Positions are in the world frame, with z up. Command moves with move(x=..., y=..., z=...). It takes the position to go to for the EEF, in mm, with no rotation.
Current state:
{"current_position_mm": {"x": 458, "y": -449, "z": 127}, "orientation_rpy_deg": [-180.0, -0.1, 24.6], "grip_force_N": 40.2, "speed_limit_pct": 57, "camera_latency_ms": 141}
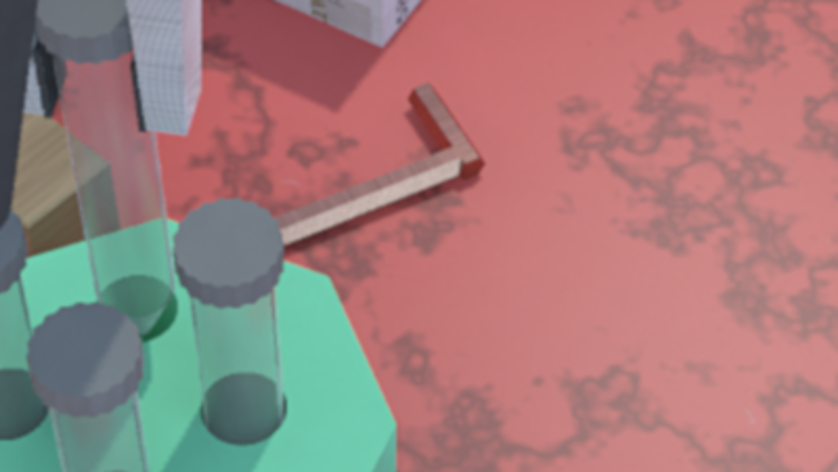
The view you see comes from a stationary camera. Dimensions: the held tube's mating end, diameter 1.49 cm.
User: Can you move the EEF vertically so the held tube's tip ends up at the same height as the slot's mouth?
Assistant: move(x=458, y=-449, z=126)
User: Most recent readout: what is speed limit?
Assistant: 57%
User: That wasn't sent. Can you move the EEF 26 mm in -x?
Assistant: move(x=432, y=-449, z=127)
